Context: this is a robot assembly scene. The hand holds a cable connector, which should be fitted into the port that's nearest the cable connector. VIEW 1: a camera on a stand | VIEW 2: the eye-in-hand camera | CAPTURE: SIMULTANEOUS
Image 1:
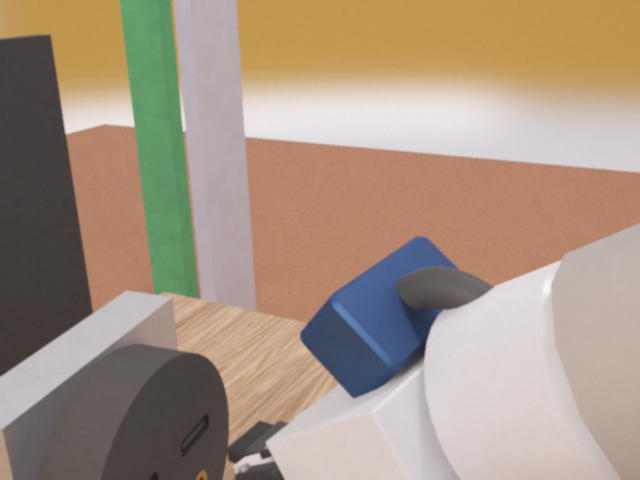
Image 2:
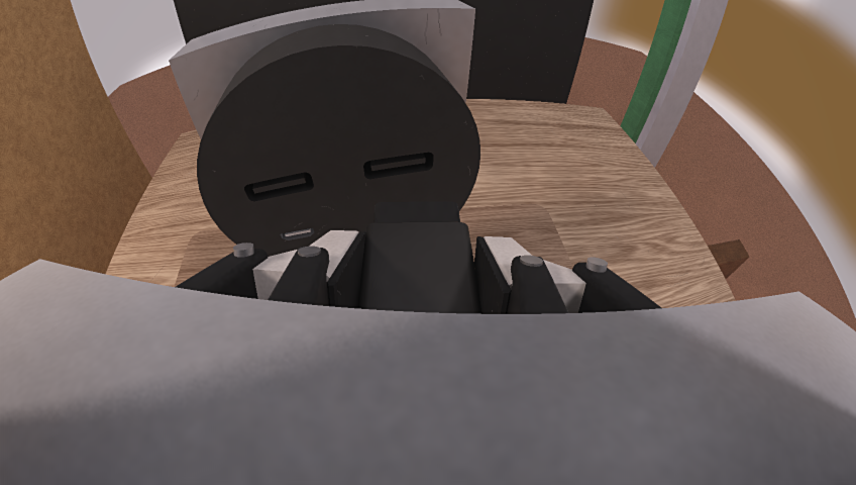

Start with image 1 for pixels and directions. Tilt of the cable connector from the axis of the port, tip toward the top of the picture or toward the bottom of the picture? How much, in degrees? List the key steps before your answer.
Tip at (244,440)
10 mm back along its center line: (262,446)
If it were straight, that would be at (265,444)
The difference has a component of 2.3 px toward the bottom of the picture
At about 2.38 px/mm, that's 2.3 / 2.38 = 1.0 mm
Its back end leans asin(1.0 / 10) = 6° that way, so its tip points toward the top of the picture
So: 6° up
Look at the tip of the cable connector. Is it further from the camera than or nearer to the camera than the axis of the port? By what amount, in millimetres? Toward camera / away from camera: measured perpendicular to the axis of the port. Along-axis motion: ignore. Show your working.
Image 1: tip at (244,440), port at (195,434)
Image 2: tip at (416,210), port at (399,165)
Let g be the gap along the axis, d the offset away from image 1's camera, and s the offset downward in image 1
s ≈ -2.0 mm
In image 1 it looks 21.8 mm out along the axis: 0.89 g + 0.45 d = 21.8
In image 2 it looks 0.7 mm across the axis (right is positive): 0.62 d - 0.79 s = 0.7
Solving: g = 25.2 mm, d = -1.4 mm
So: 1.4 mm nearer
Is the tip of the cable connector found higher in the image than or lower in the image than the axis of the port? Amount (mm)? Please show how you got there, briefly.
Tip at (244,440), port at (195,434)
Gap along the axis ≈ 25.1 mm
Pushed straight in, it lands at (195,429)
Its miss has a component of 4.5 px toward the top of the picture
Scale that way ≈ 2.29 px/mm
Offset = 4.5 / 2.29 = 2.0 mm
So: 2.0 mm higher
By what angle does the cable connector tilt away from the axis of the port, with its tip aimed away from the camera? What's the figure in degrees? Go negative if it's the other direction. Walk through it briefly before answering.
If it were straight, the cable connector would be seen about 67° from end-on
It's seen about 56° from end-on
Its back end leans 67 - 56 = 11° nearer to the camera, so its tip points further from the camera
So: +11
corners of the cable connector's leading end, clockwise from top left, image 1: (226,447), (260,418), (262,433), (228,463)
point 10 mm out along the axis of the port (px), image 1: (214,438)
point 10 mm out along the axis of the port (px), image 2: (405,183)
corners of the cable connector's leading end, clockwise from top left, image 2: (374,201), (458,201), (455,219), (376,220)
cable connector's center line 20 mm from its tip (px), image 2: (418,264)
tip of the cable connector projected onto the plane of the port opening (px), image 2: (399,160)
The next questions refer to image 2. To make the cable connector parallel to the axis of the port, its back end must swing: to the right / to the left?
right
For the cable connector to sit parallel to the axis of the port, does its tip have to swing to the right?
no
